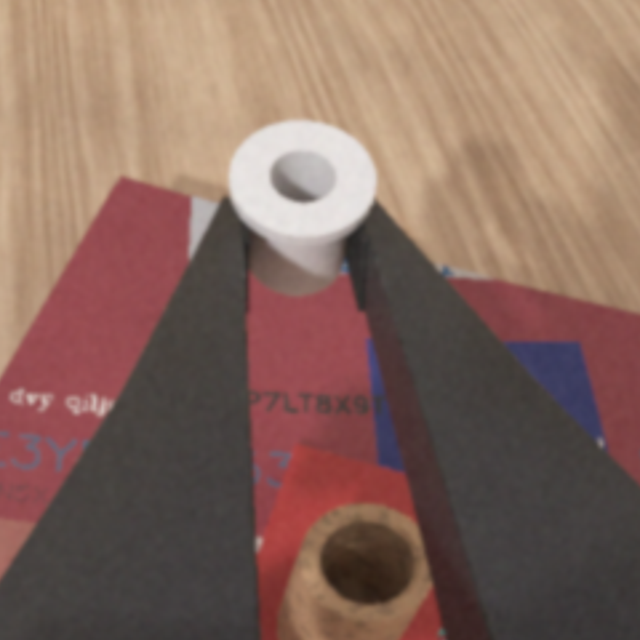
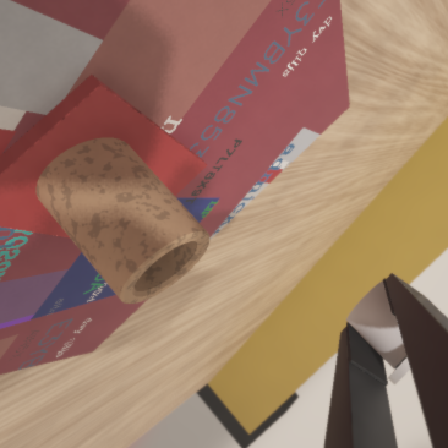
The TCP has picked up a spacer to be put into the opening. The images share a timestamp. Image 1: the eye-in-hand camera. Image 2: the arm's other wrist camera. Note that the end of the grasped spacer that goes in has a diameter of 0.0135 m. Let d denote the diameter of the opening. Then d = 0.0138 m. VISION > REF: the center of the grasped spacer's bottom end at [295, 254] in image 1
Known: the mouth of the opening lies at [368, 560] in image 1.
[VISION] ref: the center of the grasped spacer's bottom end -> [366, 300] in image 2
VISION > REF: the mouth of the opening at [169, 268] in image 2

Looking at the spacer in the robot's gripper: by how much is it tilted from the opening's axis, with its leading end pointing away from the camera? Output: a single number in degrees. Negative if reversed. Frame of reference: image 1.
9

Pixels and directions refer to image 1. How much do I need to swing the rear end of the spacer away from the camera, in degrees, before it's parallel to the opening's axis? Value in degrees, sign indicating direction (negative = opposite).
9

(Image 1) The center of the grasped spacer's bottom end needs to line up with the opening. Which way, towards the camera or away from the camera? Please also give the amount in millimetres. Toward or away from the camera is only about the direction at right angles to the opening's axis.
towards, 26.0 mm

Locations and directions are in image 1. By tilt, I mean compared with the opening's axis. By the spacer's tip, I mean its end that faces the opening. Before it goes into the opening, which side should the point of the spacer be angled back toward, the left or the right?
It should be angled back toward the left.

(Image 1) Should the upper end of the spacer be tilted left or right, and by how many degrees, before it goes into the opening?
Right, 2 degrees
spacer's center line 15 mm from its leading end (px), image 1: [301, 188]
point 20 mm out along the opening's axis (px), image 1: [398, 493]
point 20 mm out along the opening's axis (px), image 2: [237, 348]
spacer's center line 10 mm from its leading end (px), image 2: [397, 330]
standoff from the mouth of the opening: 30.8 mm
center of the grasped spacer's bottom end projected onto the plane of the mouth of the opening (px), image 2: [280, 211]
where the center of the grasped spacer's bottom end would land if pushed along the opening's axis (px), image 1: [269, 382]
